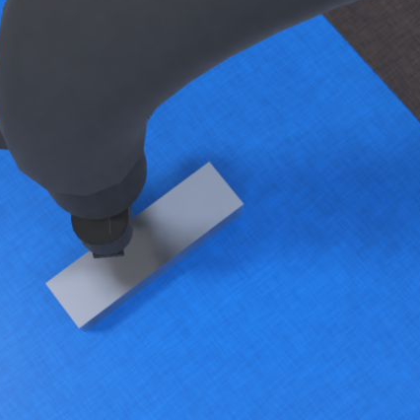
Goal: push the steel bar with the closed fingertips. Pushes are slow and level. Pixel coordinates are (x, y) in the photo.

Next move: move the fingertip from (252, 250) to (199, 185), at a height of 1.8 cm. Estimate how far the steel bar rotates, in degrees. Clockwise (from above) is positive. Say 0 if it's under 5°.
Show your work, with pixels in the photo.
In the photo, it goes mostly up.
The center of mass is at (146, 247).
The push's line passes right of the center of mass.
Pushing up, right of the center of mass, turns it counterclockwise.
Answer: -24
